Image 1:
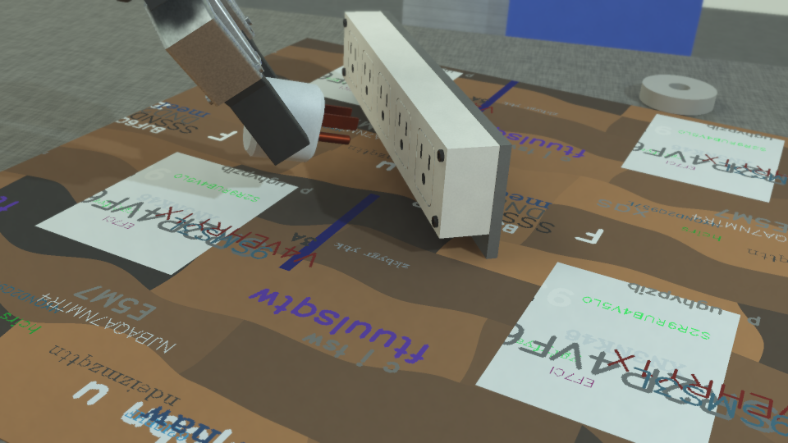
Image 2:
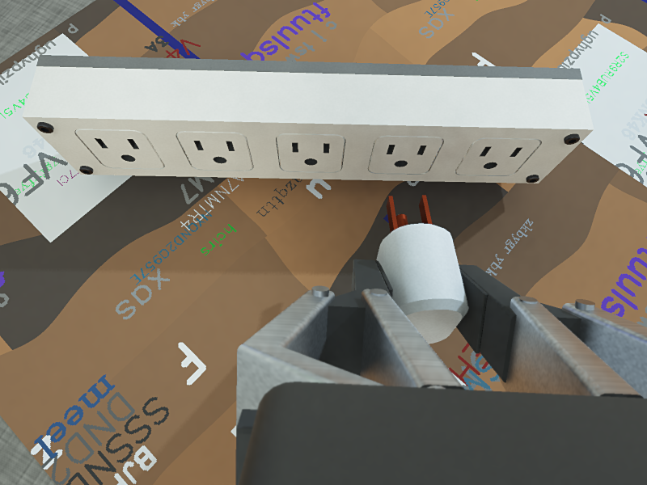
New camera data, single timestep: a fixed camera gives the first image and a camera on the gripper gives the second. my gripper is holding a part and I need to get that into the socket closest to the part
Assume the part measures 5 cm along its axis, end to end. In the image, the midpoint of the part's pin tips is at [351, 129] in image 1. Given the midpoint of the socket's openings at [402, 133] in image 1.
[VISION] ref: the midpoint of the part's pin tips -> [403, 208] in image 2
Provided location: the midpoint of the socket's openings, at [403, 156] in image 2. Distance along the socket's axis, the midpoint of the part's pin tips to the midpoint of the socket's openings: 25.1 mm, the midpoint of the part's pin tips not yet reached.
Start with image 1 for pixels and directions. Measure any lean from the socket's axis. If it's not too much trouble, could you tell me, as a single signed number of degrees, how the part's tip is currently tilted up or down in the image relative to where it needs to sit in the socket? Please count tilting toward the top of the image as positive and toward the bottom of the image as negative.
-9.7°

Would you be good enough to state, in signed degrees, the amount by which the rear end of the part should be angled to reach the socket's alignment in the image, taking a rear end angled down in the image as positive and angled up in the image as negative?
+9.7°

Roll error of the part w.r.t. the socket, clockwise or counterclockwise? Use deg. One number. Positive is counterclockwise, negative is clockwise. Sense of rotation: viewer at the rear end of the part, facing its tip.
0.0

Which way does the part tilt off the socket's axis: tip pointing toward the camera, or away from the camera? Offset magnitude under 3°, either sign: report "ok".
away

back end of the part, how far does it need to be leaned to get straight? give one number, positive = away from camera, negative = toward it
+7.4°
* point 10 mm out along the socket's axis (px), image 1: [382, 134]
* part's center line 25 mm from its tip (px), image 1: [302, 122]
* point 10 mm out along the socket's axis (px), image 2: [405, 177]
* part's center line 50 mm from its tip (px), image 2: [424, 329]
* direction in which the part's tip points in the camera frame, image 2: [-0.05, -0.85, 0.53]
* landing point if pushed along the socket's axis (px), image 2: [400, 152]
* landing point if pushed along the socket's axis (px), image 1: [401, 126]
